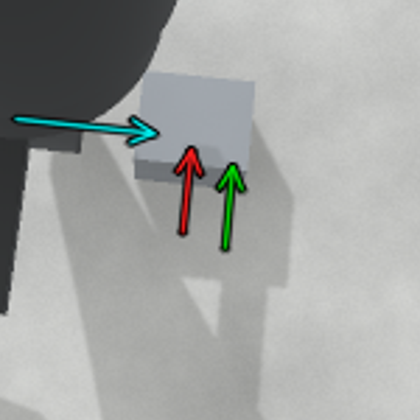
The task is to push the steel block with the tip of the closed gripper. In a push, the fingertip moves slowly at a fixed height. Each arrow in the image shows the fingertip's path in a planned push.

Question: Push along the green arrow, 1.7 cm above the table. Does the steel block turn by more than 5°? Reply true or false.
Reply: true
